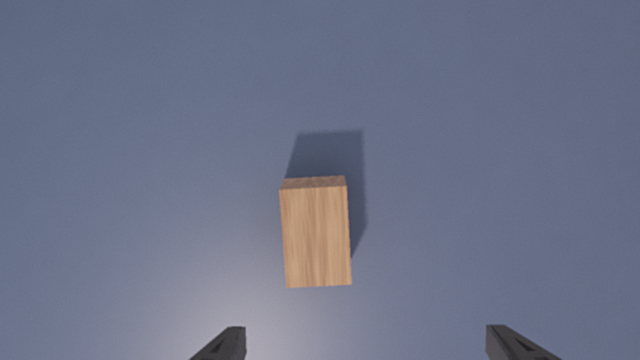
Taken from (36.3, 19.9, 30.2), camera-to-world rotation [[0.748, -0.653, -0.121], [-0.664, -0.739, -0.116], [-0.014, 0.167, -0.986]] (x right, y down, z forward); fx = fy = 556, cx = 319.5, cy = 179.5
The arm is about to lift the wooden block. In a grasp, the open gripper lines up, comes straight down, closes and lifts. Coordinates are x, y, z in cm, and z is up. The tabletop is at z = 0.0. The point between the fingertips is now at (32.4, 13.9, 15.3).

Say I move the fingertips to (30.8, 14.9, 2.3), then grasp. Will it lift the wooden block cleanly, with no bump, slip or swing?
Yes.
